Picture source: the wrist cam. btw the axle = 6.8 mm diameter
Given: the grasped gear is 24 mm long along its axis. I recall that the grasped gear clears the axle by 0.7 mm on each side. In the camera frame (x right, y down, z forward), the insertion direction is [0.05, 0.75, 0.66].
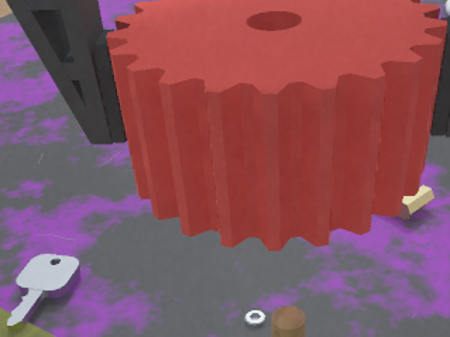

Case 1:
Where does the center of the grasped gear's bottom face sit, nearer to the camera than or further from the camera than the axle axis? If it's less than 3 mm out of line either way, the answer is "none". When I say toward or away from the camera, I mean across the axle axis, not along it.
Further
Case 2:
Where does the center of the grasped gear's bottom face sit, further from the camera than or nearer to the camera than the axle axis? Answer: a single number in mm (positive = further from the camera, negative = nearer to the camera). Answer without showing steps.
6.3
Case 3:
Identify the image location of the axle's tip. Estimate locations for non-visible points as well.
[288, 312]
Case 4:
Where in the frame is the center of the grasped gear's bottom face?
[277, 161]
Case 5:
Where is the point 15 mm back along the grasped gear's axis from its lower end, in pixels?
[275, 77]
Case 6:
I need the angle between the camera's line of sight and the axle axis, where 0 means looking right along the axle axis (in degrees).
47
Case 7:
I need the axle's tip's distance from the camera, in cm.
12.3 cm
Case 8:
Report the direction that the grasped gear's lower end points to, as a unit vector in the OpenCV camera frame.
[0.05, 0.74, 0.67]
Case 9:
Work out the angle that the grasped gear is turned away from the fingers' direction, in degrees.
0
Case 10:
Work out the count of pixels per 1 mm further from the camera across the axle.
3.5
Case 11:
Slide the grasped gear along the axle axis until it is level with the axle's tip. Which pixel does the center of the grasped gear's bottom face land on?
[279, 291]
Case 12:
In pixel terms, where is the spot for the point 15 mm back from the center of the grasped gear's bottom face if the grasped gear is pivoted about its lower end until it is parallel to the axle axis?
[275, 77]
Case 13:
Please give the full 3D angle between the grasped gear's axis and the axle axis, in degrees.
1
